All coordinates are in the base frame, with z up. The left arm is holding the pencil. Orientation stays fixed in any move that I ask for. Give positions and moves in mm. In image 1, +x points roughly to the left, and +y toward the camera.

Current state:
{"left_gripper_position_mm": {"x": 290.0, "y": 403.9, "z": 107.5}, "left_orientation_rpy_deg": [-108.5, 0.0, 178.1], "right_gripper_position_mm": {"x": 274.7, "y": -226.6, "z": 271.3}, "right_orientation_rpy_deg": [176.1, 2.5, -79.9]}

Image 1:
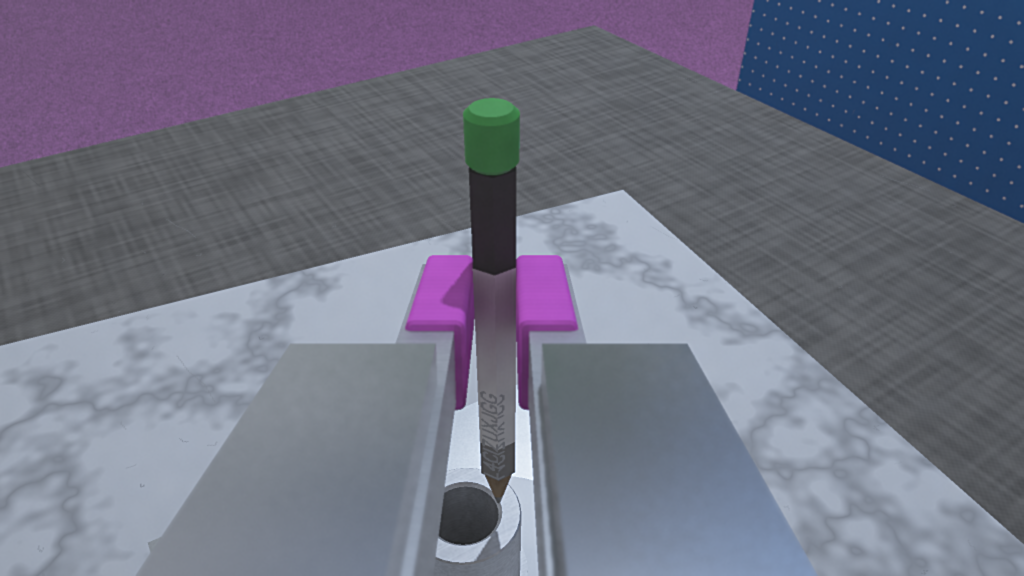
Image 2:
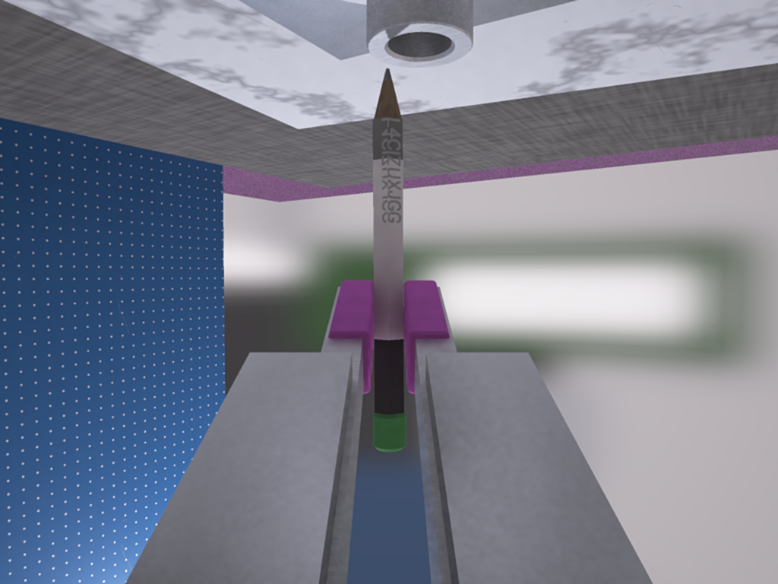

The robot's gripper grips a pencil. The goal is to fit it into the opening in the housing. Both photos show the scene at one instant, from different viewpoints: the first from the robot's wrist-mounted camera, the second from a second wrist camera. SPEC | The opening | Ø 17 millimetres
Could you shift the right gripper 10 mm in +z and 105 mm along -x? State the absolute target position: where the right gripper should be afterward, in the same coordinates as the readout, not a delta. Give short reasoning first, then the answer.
Now at {"x": 274.7, "y": -226.6, "z": 271.3}
Move by {"x": -105.0, "y": 0.0, "z": 10.0}
x: 274.7 - 105.0 = 169.7
y: -226.6 + 0.0 = -226.6
z: 271.3 + 10.0 = 281.3
Answer: {"x": 169.7, "y": -226.6, "z": 281.3}
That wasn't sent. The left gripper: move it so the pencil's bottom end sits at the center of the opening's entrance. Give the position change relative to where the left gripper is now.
{"x": 8.5, "y": -1.5, "z": -6.0}
